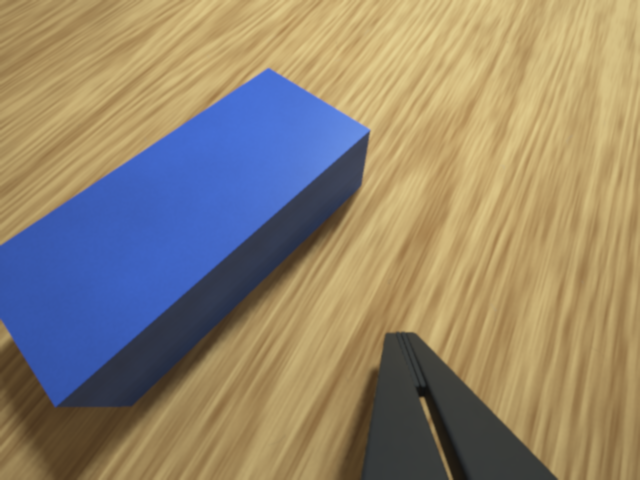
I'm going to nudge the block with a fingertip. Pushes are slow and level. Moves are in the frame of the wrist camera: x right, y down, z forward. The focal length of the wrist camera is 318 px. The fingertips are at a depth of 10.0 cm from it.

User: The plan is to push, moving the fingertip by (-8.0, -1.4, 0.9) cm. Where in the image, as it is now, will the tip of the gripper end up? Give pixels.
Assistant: (158, 289)

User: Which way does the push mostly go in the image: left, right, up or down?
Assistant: left

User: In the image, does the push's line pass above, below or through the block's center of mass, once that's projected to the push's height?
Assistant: Below it

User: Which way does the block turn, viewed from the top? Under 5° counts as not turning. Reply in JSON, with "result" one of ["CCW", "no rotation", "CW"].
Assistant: {"result": "CW"}
